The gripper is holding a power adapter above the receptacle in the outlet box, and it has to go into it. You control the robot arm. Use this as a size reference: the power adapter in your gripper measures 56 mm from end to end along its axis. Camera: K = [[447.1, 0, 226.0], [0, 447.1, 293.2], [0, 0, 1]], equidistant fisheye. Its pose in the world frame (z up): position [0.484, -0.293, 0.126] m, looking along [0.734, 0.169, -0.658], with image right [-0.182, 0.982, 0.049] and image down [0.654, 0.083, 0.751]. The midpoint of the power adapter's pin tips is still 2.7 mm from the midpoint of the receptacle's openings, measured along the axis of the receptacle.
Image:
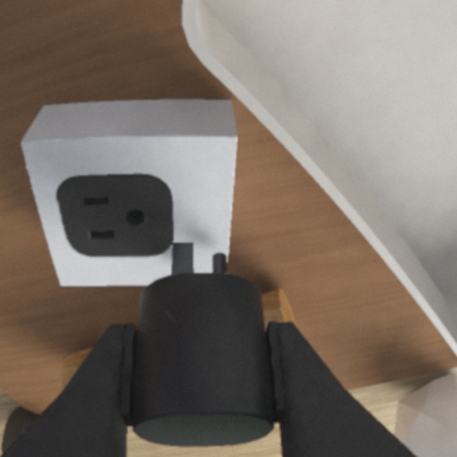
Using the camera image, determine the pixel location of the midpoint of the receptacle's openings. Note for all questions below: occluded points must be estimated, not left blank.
(115, 218)

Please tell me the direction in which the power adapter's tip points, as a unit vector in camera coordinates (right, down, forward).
[-0.04, -0.82, 0.56]

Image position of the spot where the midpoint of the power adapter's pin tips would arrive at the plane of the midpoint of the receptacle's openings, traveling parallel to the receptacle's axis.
(200, 250)

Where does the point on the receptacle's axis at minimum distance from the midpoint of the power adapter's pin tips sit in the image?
(114, 224)

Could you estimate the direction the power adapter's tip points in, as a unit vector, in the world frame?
[-0.12, -0.02, -0.99]

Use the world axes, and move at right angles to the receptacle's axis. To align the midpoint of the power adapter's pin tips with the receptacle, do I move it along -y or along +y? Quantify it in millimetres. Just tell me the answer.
26.6 mm -y

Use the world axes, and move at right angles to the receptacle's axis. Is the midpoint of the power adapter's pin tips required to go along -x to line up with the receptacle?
Yes

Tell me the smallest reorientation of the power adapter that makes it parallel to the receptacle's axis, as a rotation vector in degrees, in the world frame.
[1, -7, 0]

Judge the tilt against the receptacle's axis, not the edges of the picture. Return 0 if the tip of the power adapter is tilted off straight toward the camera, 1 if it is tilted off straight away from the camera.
0

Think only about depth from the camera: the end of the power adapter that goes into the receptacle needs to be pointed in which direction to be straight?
Away from the camera

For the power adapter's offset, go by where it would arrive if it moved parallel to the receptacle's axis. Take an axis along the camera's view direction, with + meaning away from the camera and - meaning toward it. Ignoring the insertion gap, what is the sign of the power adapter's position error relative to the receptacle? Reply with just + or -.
+

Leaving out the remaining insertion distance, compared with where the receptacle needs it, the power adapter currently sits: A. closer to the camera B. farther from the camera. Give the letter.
B

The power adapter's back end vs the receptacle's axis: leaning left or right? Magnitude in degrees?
1 deg right
